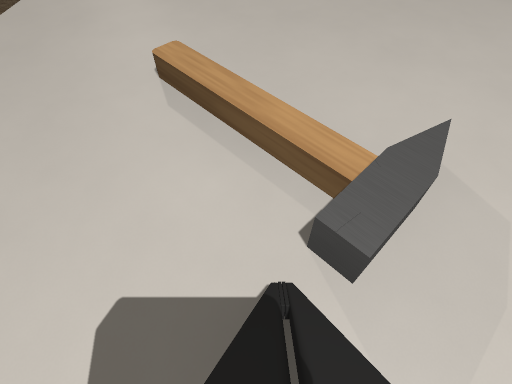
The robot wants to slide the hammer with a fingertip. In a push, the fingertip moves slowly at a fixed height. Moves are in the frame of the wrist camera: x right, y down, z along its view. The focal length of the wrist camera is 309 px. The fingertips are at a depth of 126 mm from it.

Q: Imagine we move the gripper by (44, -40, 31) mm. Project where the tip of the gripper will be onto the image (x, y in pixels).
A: (363, 189)

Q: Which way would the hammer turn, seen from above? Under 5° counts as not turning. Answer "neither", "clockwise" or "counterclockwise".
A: neither

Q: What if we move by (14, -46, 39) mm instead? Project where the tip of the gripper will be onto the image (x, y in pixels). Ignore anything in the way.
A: (301, 179)

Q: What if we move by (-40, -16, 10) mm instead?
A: (188, 243)
